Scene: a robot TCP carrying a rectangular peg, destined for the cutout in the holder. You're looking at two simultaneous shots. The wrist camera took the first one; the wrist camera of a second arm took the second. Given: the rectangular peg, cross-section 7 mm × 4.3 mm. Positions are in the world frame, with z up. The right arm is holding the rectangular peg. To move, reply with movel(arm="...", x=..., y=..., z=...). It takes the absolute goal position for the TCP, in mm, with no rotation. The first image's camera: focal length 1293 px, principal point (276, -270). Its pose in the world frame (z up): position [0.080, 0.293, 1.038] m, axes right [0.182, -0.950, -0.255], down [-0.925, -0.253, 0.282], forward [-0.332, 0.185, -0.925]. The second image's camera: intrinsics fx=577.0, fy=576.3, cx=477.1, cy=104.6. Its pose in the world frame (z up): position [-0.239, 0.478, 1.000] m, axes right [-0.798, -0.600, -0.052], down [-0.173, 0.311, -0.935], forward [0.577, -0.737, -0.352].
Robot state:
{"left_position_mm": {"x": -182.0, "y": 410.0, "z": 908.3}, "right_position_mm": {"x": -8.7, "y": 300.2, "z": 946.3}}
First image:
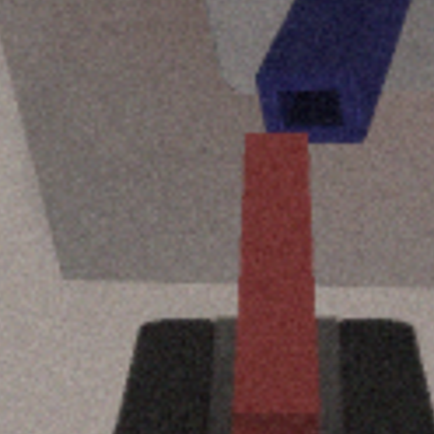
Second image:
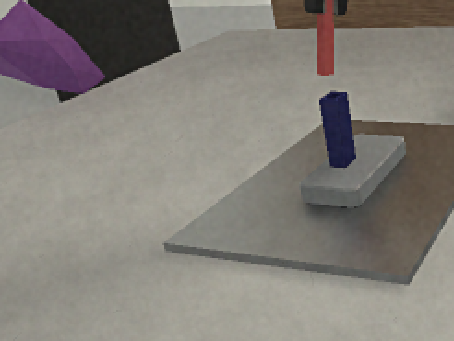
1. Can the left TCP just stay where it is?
movel(arm="left", x=-182.0, y=410.0, z=908.3)
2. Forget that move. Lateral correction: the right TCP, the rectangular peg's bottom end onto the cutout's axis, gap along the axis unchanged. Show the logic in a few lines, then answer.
Now at {"x": -8.7, "y": 300.2, "z": 946.3}
Move by {"x": -1.5, "y": -1.4, "z": 0.0}
x: -8.7 - 1.5 = -10.2
y: 300.2 - 1.4 = 298.8
z: 946.3 + 0.0 = 946.3
Answer: movel(arm="right", x=-10.2, y=298.8, z=946.3)
